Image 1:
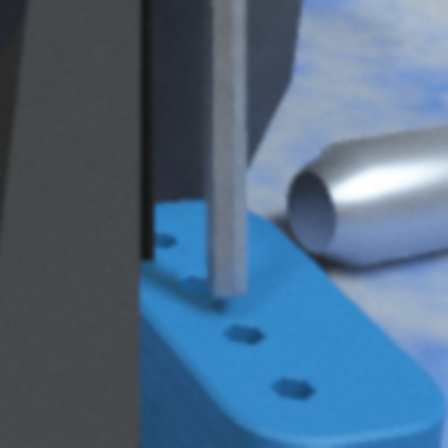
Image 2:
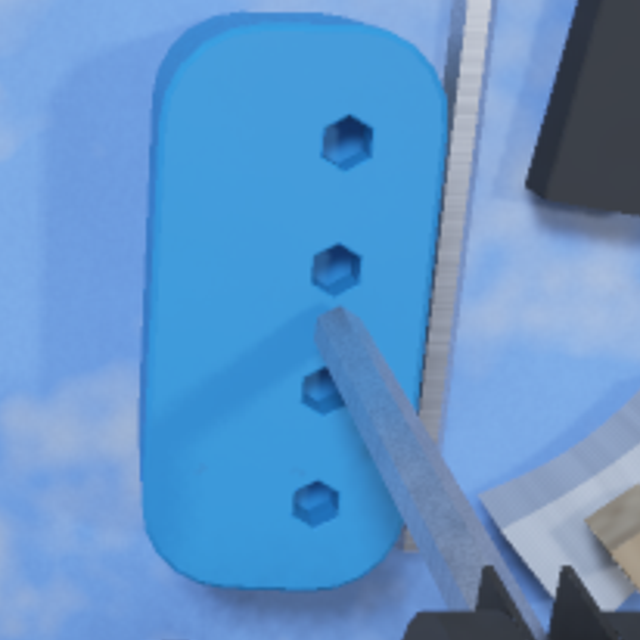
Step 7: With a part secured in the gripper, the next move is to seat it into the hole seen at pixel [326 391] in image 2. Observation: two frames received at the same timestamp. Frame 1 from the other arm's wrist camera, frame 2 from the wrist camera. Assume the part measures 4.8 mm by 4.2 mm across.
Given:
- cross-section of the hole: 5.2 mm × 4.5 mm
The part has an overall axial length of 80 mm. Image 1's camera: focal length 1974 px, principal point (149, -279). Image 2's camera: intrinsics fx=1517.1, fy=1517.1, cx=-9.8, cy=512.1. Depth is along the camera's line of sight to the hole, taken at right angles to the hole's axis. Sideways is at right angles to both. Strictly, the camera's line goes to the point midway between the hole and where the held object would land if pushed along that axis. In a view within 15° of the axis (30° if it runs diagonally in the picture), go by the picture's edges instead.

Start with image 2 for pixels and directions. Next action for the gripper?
Swing the part's rear end 9° toward the viewer, pivoting on its leading end. Move the part 3.7 mm to the left and 6.1 mm away from the viewer. Then guide it straight in.
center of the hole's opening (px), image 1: (198, 283)
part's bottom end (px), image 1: (226, 292)
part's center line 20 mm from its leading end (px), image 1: (225, 128)
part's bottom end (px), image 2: (336, 327)
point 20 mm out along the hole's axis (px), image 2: (355, 453)
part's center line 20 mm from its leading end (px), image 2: (383, 413)
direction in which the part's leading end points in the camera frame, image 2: [0.00, -0.47, 0.88]
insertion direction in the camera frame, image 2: [0.08, -0.35, 0.93]
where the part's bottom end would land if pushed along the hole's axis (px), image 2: (332, 321)
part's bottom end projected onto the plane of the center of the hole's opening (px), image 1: (224, 312)
